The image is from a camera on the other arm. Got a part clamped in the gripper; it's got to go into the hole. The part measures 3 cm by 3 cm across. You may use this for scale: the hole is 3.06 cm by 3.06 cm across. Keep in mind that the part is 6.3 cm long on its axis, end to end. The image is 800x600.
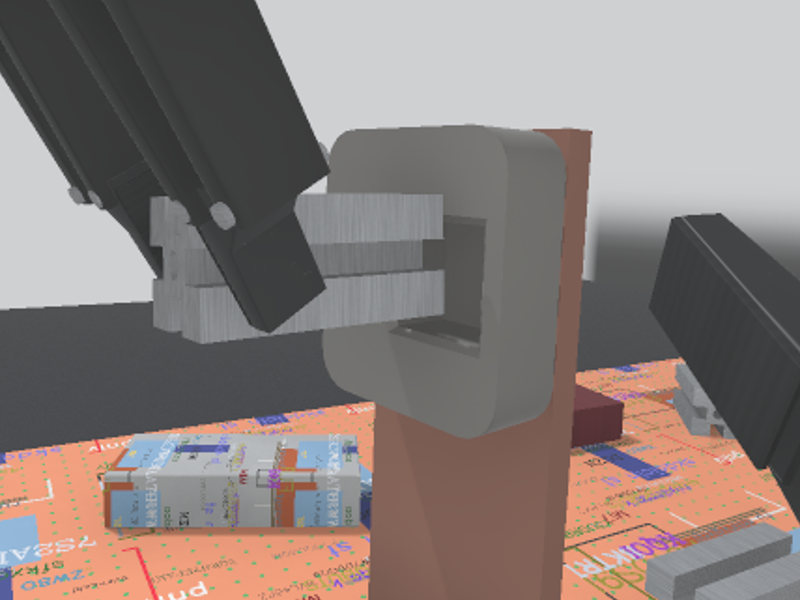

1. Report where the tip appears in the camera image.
(407, 252)
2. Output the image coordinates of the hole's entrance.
(433, 280)
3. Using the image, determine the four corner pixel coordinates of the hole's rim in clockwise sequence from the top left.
(396, 217), (480, 226), (473, 349), (392, 326)
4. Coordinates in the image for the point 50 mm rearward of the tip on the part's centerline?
(231, 262)
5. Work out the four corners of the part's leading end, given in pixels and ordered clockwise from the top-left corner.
(374, 197), (442, 194), (444, 314), (375, 303)
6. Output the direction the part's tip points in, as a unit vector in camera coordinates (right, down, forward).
[0.82, -0.05, 0.58]
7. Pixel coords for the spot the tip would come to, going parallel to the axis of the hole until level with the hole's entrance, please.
(413, 252)
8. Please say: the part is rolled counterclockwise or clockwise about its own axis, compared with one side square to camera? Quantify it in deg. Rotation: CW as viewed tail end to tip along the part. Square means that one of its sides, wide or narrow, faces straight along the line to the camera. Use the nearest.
Clockwise, 4°
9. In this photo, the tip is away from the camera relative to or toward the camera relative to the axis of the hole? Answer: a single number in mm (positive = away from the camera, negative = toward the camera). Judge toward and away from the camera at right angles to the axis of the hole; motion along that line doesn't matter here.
6
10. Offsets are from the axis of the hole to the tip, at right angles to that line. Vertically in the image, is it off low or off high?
High
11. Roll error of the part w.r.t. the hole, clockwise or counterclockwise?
Counterclockwise
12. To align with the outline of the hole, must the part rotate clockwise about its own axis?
Yes
